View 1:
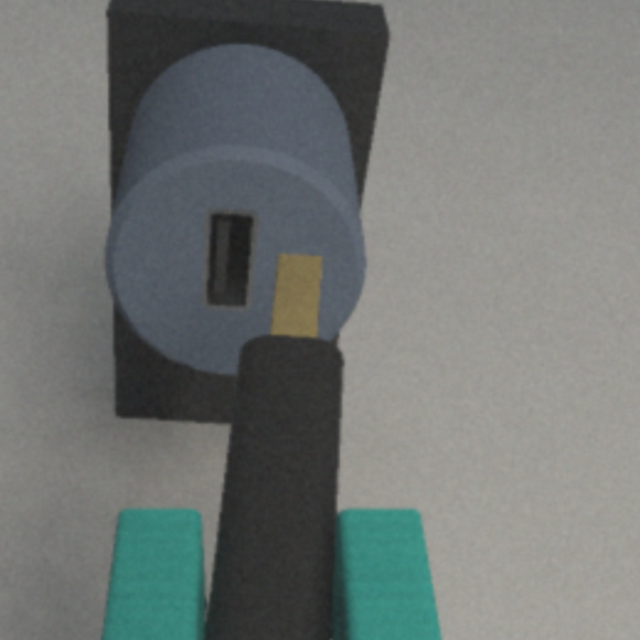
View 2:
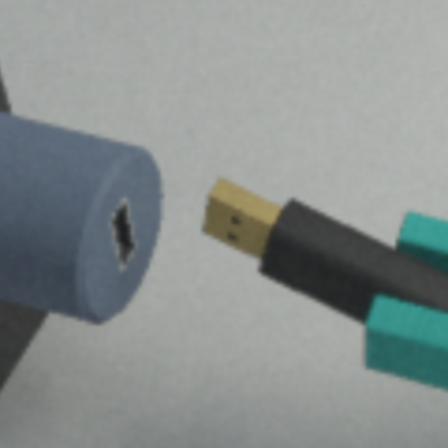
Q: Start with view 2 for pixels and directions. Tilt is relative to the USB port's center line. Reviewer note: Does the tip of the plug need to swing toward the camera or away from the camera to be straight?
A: The tip needs to swing 8° away from the camera.
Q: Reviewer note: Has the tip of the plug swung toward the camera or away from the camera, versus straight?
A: The tip has swung 8° toward the camera.
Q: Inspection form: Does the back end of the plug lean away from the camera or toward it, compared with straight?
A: The back end leans 8° away from the camera.
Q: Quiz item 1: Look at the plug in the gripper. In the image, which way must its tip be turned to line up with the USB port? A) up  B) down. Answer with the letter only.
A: B
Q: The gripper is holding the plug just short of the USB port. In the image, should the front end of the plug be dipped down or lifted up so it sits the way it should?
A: down
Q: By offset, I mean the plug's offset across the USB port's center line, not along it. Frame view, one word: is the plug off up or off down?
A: up
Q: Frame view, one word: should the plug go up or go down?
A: down
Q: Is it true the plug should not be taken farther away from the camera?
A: Yes
